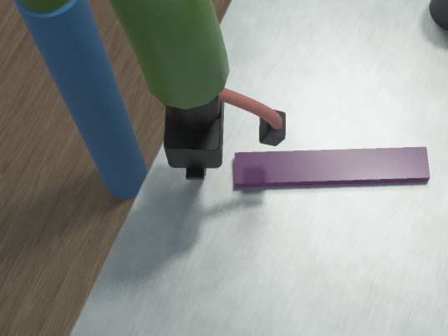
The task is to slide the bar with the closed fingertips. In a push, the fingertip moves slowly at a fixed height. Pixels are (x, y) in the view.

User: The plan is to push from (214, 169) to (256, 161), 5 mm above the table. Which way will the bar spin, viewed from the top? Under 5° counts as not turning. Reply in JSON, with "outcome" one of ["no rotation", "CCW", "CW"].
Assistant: {"outcome": "no rotation"}
